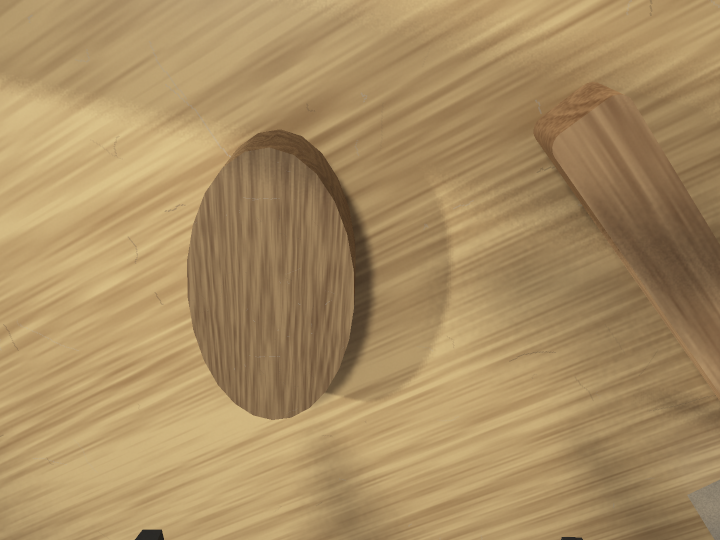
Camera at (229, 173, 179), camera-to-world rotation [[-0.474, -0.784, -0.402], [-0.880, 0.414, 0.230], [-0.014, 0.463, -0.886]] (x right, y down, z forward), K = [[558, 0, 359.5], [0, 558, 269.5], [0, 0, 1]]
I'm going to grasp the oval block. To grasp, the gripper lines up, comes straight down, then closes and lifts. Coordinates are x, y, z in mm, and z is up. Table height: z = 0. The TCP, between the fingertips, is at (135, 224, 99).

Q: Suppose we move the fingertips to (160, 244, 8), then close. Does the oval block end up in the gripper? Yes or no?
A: Yes

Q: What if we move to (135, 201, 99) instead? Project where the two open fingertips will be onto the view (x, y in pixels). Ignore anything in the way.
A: (253, 502) and (669, 509)
